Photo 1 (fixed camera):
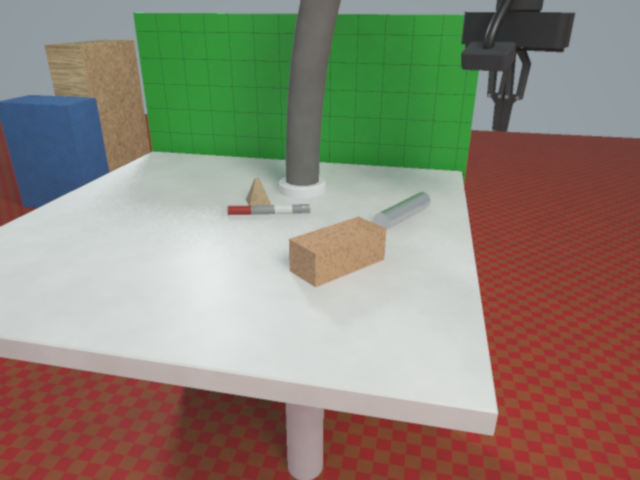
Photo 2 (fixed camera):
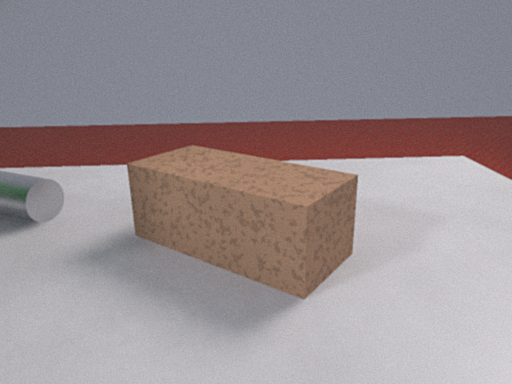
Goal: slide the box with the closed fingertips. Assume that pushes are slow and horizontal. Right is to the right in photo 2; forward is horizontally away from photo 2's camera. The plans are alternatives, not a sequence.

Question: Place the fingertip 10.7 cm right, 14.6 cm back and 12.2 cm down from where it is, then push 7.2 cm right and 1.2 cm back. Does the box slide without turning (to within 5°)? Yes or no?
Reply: No

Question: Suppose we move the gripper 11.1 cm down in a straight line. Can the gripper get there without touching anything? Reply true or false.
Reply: true

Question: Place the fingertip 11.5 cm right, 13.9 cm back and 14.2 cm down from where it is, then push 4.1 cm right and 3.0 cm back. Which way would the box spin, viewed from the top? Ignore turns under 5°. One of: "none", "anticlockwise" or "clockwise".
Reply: none

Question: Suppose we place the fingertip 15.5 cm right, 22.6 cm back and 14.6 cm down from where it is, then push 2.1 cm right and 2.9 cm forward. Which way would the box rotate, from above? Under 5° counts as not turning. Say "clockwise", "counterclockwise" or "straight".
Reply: clockwise

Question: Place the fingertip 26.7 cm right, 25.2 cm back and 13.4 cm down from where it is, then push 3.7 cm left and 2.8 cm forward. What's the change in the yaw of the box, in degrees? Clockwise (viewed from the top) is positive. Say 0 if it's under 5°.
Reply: 0
